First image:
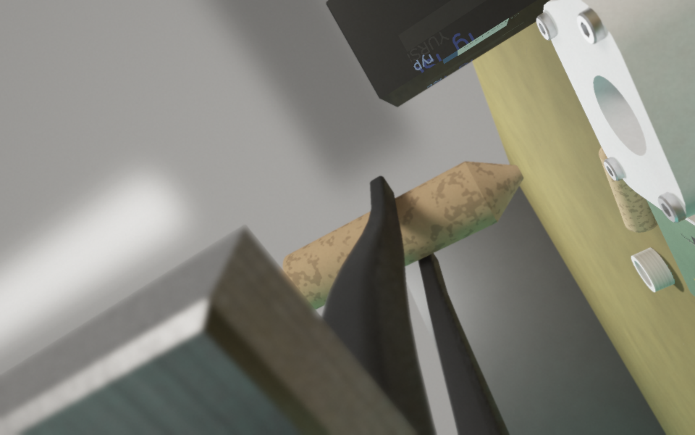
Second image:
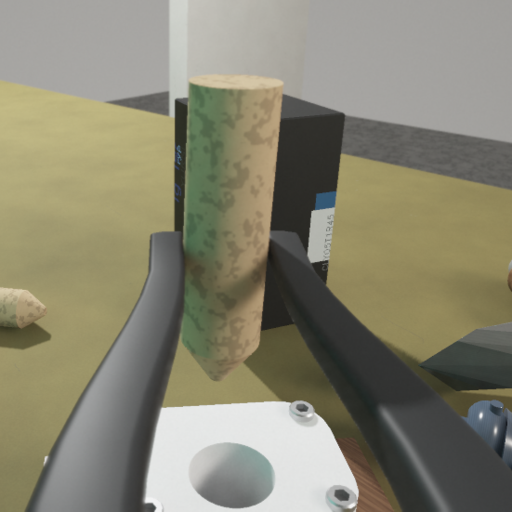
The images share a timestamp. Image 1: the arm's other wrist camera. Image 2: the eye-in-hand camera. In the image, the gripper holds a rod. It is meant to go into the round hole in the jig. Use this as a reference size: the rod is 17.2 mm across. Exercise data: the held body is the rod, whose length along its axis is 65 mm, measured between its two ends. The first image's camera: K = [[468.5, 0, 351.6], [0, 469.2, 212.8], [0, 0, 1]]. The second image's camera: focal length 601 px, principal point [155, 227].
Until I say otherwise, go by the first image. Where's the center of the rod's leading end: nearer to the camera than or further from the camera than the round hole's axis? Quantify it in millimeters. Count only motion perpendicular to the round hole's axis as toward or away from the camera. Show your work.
The first image: tip at [520, 171], round hole at [618, 115]
The second image: tip at [217, 376], round hole at [231, 473]
Let g be the gap along the axis, d the offset away from the first image's camera, and s the offset downward in the first image
s ≈ 0.7 mm
In the first image it looks 23.7 mm out along the axis: 0.97 g + 0.26 d = 23.7
In the second image it looks -4.3 mm across the axis (right is positive): -0.56 d - 0.83 s = -4.3
Solving: g = 22.7 mm, d = 6.6 mm
Final answer: further, 6.6 mm

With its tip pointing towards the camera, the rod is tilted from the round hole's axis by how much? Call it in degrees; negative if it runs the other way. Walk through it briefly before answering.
Tip at [520, 171]
50 mm back along its center line: [346, 259]
If it were straight, that would be at [348, 262]
The difference has a component of 0.6 px nearer to the camera
At about 1.21 px/mm, that's 0.6 / 1.21 = 0.5 mm
Its rear end leans asin(0.5 / 50) = 1° that way, so its tip points further from the camera
Final answer: -1
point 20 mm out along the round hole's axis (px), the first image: [531, 162]
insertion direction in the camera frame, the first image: [0.84, -0.47, -0.28]
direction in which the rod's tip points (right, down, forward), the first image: [0.85, -0.45, -0.27]
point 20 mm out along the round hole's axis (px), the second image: [235, 402]
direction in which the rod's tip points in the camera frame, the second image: [-0.01, 0.92, 0.38]
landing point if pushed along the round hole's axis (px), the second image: [214, 455]
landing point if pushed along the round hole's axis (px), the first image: [612, 122]
